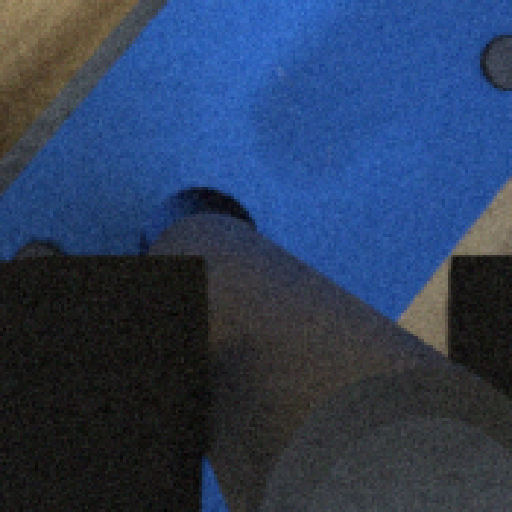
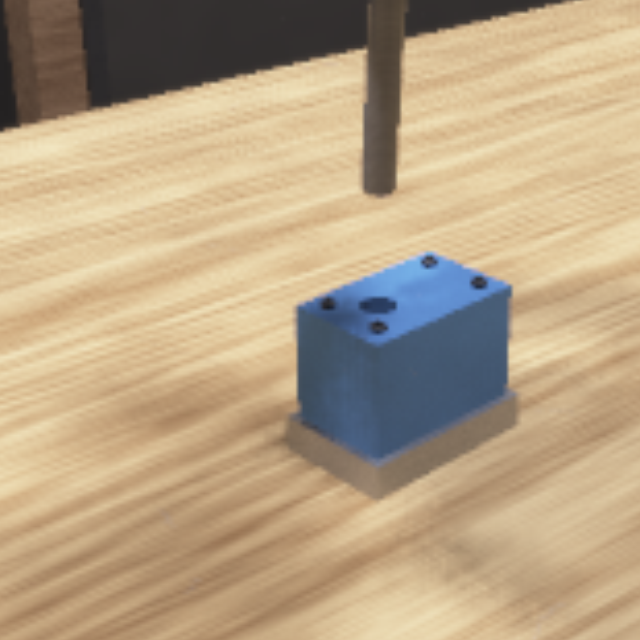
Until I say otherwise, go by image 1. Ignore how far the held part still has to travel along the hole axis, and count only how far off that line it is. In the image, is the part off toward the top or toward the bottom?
Top

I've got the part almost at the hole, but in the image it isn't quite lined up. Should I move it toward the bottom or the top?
bottom

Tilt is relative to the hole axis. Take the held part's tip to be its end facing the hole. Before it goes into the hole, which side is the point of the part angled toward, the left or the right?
It's angled toward the left.

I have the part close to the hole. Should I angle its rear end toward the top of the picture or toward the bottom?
Bottom

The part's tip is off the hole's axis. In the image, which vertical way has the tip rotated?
Down
